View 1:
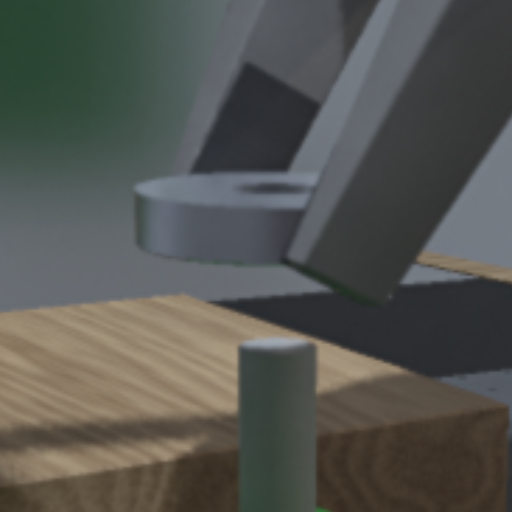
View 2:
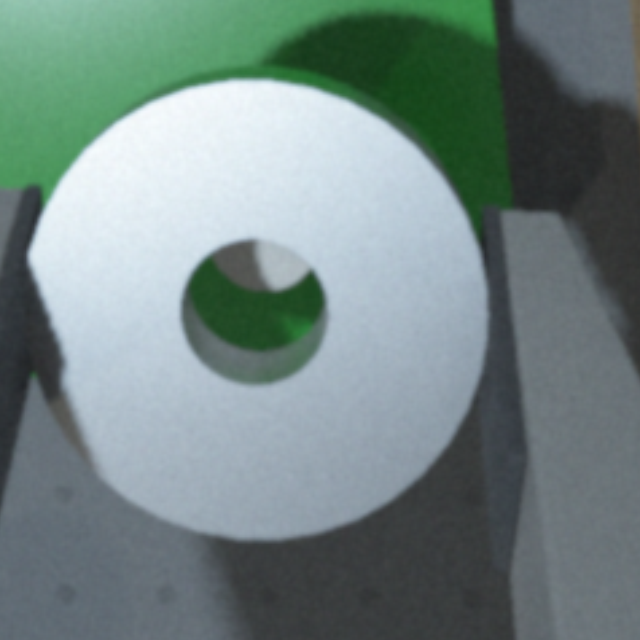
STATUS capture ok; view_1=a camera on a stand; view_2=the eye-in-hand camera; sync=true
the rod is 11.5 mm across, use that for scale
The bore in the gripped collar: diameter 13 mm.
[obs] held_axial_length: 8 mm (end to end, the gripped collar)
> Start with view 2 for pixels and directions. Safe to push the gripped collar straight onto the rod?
Yes. It's lined up and straight, so slide it straight on.
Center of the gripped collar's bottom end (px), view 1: [276, 243]
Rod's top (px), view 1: [277, 346]
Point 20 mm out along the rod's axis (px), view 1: [278, 210]
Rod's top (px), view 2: [264, 235]
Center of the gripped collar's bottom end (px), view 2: [258, 282]
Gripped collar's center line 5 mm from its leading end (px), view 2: [255, 300]
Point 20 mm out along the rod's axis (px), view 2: [253, 301]
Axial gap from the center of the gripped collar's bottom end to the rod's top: 15.1 mm
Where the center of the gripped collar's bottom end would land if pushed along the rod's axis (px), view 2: [265, 234]
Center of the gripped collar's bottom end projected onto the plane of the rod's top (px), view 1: [276, 346]
